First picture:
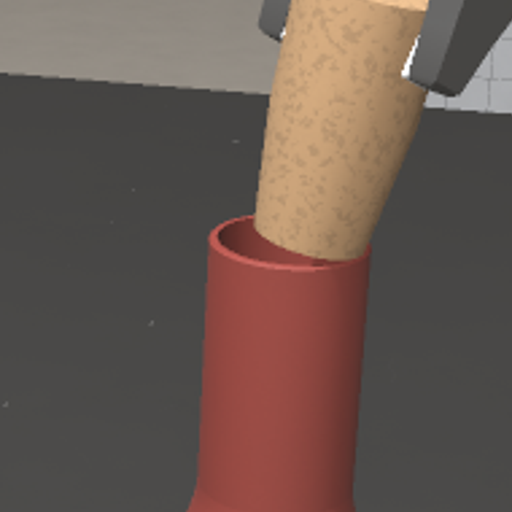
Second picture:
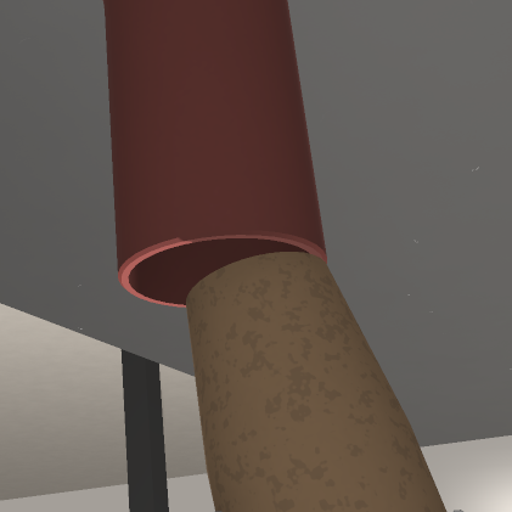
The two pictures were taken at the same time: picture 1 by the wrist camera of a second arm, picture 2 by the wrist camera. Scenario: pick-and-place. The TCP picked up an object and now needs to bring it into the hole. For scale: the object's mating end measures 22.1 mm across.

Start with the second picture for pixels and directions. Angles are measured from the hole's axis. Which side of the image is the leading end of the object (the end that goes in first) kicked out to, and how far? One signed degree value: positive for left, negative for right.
9.4°
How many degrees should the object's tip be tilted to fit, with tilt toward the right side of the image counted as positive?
9.4°
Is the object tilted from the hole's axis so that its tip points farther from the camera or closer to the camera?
farther
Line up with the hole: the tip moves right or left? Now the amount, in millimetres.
4 mm left
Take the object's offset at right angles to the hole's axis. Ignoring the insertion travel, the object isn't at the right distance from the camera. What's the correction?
Bring it closer to the camera.
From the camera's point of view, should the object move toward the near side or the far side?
Toward the near side.
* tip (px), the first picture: (309, 236)
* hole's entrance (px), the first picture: (290, 239)
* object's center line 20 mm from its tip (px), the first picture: (343, 112)
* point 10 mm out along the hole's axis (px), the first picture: (294, 177)
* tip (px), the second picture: (256, 288)
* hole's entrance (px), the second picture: (220, 275)
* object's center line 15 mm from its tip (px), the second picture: (293, 406)
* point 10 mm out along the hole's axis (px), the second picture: (229, 355)
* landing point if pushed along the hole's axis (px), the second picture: (254, 275)
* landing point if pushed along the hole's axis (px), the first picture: (308, 247)
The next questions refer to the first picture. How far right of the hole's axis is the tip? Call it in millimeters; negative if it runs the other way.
3
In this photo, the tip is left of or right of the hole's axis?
right
